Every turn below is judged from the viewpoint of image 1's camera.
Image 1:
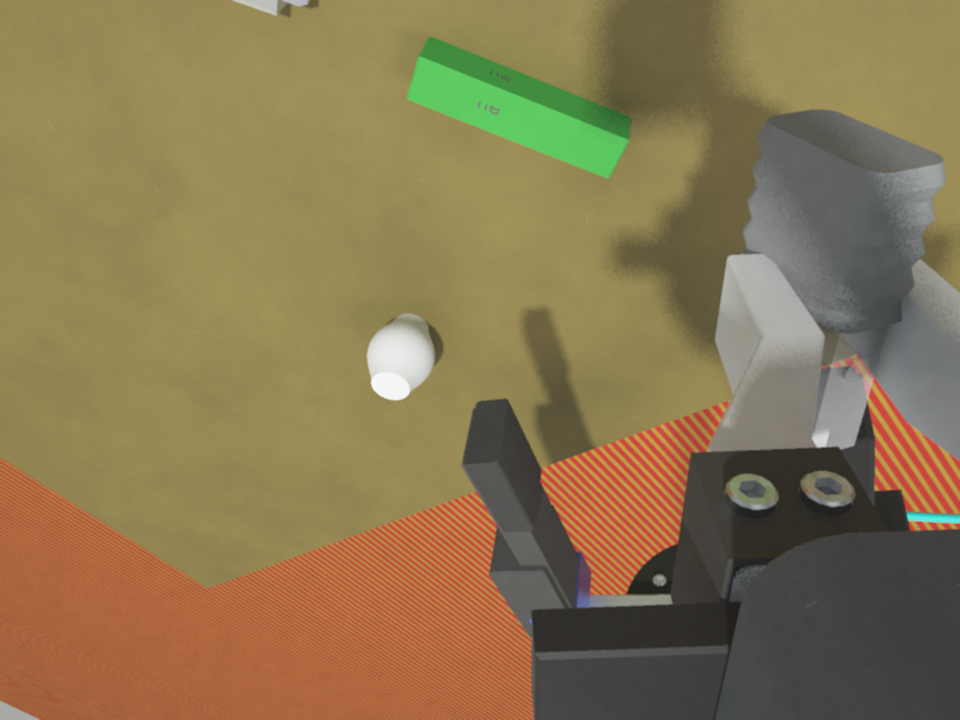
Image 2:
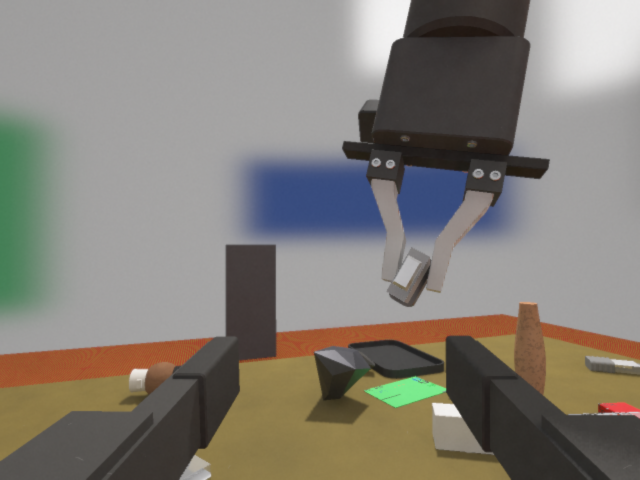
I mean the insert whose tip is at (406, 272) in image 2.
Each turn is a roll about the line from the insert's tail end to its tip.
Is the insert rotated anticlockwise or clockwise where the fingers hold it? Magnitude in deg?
18 deg anticlockwise
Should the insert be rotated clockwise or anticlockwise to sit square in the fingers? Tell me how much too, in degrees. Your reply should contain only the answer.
18 deg clockwise
